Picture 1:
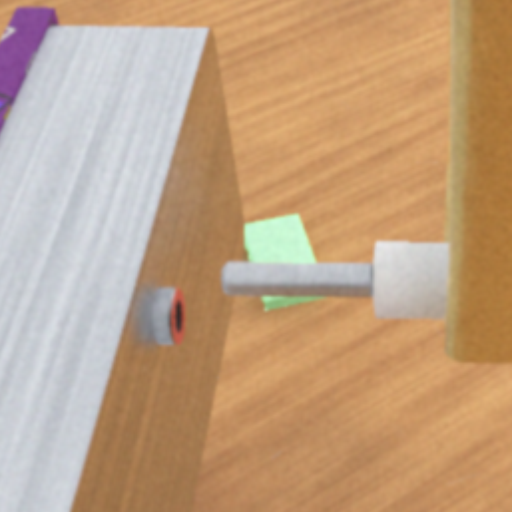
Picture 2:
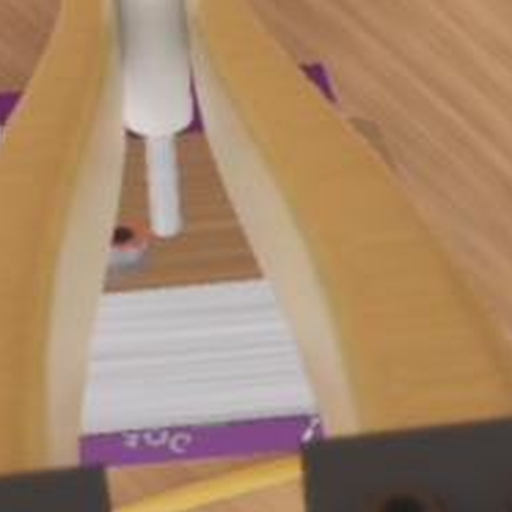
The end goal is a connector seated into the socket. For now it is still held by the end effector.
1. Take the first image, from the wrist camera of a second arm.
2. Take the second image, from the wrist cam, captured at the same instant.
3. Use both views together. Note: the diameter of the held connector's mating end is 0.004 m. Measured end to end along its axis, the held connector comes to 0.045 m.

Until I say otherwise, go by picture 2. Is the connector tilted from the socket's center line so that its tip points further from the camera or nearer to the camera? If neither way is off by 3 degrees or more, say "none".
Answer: none

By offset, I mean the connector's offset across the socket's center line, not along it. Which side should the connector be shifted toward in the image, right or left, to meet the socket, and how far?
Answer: Left, 6.7 mm

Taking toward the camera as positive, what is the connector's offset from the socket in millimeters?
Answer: 13.5 mm
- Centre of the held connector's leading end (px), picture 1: (224, 278)
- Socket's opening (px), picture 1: (178, 316)
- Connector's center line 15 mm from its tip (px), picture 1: (351, 280)
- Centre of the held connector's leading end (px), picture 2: (165, 230)
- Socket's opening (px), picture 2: (119, 235)
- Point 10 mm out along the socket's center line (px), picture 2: (113, 178)
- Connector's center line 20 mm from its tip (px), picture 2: (157, 104)
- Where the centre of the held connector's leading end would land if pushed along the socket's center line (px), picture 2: (171, 283)
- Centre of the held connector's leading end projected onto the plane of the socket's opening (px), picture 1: (149, 277)
